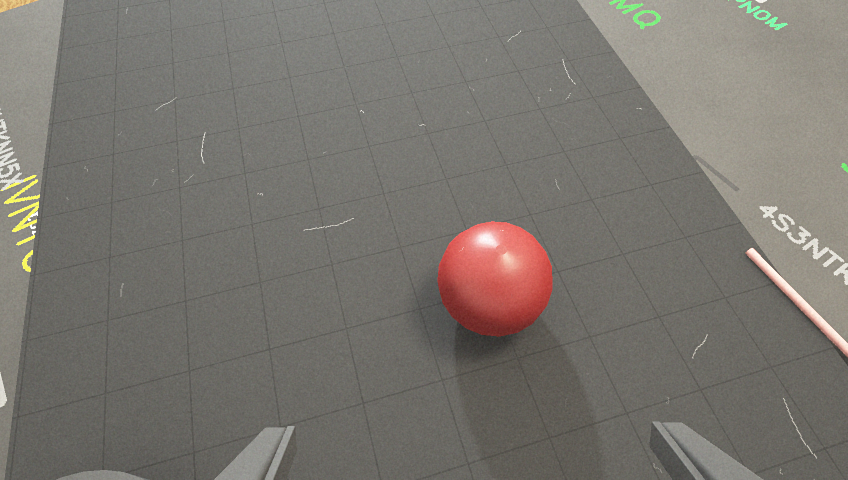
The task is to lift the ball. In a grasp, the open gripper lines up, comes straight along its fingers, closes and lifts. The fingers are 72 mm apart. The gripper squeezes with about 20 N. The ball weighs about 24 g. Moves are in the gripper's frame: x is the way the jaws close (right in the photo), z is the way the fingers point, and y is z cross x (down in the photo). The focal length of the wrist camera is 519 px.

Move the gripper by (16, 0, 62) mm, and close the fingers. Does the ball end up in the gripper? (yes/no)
no

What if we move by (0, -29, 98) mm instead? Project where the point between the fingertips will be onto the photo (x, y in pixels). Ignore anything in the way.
(448, 212)

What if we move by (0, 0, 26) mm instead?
(463, 373)
